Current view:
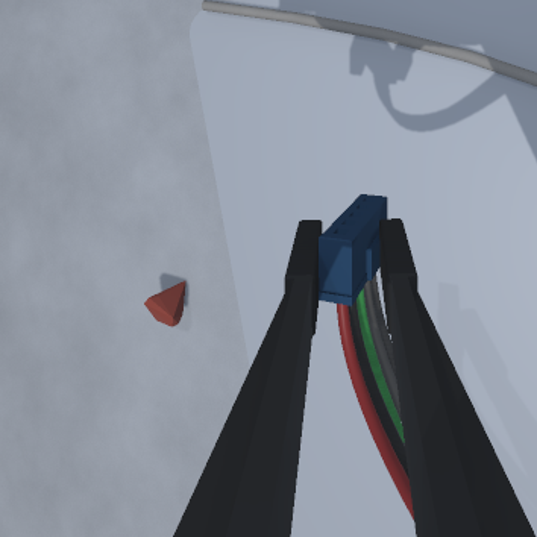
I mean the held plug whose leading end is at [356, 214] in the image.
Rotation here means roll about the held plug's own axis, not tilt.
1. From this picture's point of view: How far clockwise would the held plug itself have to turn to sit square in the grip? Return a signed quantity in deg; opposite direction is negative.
-19
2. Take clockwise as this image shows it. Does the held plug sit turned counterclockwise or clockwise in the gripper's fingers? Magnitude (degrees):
Clockwise, 19 degrees
